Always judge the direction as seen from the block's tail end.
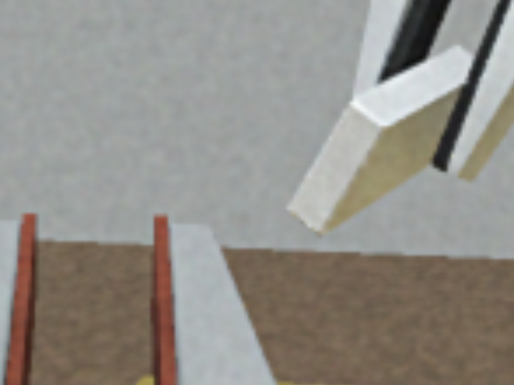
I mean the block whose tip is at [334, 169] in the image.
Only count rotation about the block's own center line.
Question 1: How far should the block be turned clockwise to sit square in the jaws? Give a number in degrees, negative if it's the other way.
14
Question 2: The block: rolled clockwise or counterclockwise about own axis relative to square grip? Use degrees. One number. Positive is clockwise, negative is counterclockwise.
-14
